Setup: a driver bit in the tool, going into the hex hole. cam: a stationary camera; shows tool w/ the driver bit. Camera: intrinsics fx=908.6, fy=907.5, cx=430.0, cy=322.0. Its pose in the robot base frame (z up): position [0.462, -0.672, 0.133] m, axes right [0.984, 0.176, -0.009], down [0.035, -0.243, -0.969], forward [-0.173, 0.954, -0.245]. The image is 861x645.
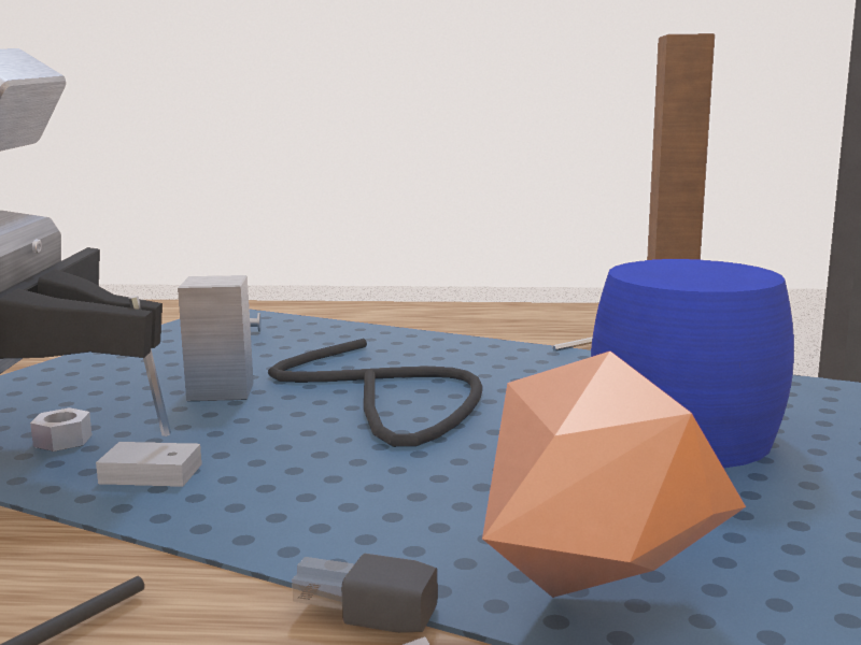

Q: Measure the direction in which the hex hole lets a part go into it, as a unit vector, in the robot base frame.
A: [0.00, 0.00, -1.00]
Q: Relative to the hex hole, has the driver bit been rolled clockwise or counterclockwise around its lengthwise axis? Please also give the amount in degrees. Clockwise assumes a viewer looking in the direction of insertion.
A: Hard to tell from this view: somewhere between 26° clockwise and 25° counterclockwise. A closer look or another angle would help.
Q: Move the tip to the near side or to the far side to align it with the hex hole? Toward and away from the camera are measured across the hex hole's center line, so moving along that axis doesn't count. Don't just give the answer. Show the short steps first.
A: Tip at (166, 434), hex hole at (172, 454)
Gap along the axis ≈ 3.7 mm
Pushed straight in, it lands at (167, 444)
Its miss has a component of 10.3 px to the far side
Scale that way ≈ 0.99 px/mm
Offset = 10.3 / 0.99 = 10.4 mm
Answer: near side
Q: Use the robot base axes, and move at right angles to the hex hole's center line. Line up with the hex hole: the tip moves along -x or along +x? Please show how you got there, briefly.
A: Move right ≈ 1.4 mm, along [0.89, 0.46, 0.00]
Move to the far side ≈ -10.4 mm, along [-0.46, 0.89, 0.00]
x: 1.4 × 0.89 + -10.4 × -0.46 = 6.0 mm
Answer: +x
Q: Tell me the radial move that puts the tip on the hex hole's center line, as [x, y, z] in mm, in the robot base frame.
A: [6.0, -8.6, 0.0]
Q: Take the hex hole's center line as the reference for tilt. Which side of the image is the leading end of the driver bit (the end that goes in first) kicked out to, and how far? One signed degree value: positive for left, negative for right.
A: -8°
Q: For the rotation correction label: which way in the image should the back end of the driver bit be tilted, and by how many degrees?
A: Right, 8°
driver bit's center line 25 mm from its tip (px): (151, 371)
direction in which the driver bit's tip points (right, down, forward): [0.14, 0.95, 0.28]
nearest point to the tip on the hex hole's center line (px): (171, 444)
